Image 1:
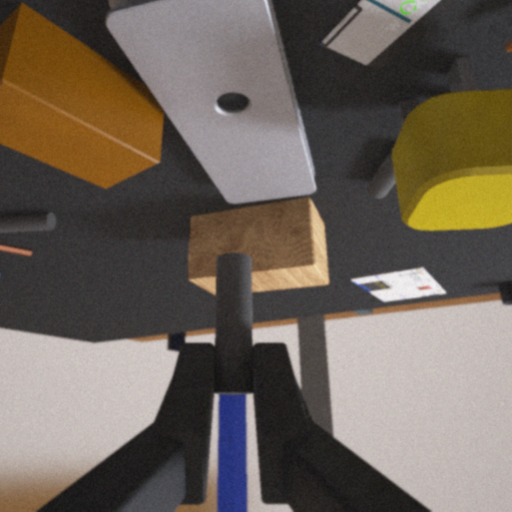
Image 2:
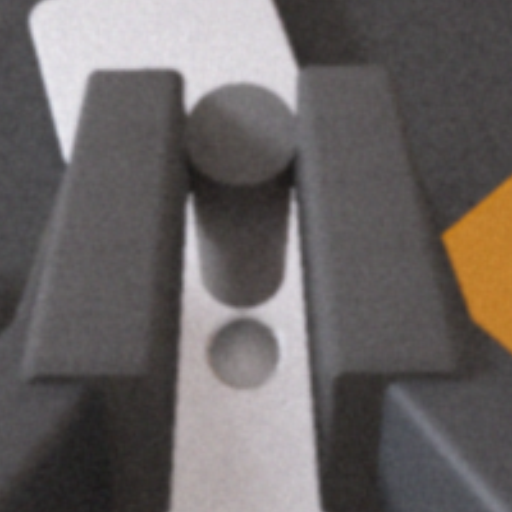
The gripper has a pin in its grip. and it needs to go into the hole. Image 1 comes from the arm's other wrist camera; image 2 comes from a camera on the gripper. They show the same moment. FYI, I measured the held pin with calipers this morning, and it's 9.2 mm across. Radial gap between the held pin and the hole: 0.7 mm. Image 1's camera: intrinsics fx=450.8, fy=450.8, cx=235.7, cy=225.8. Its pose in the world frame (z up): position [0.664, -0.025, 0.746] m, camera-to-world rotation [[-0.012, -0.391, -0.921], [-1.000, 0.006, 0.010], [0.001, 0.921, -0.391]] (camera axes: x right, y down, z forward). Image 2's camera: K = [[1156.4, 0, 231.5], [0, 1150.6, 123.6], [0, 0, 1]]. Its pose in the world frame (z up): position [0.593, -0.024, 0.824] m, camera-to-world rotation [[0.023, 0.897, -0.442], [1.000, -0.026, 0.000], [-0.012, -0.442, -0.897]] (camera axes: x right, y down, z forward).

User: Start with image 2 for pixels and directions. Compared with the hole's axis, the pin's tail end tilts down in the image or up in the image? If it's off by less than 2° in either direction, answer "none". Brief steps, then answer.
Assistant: Tip at [242, 267]
30 mm back along its center line: [241, 147]
If it were straight, that would be at [241, 147]
The difference has a component of 0.0 px up in the image
At about 10.98 px/mm, that's 0.0 / 10.98 = 0.0 mm
Its tail end leans asin(0.0 / 30) = 0° that way
Answer: none
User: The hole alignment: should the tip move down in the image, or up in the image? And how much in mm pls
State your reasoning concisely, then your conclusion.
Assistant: Tip at [242, 267], hole at [245, 350]
Gap along the axis ≈ 53.3 mm
Pushed straight in, it lands at [243, 387]
Its miss has a component of 37.1 px down in the image
Scale that way ≈ 6.67 px/mm
Offset = 37.1 / 6.67 = 5.6 mm
Answer: 5.6 mm up
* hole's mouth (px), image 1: [232, 104]
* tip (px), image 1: [233, 258]
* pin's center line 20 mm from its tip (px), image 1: [233, 336]
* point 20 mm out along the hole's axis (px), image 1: [232, 159]
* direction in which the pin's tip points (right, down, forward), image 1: [0.00, -0.92, 0.39]
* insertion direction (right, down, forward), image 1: [0.00, -0.92, 0.39]
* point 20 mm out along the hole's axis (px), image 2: [245, 310]
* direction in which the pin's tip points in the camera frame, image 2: [0.01, 0.44, 0.90]
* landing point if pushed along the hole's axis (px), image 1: [233, 93]
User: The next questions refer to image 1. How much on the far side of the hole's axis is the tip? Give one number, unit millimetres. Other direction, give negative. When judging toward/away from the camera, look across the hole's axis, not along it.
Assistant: -5.6
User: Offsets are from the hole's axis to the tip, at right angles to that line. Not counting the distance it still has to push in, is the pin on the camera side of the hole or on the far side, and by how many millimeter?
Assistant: On the camera side, 5.6 mm.
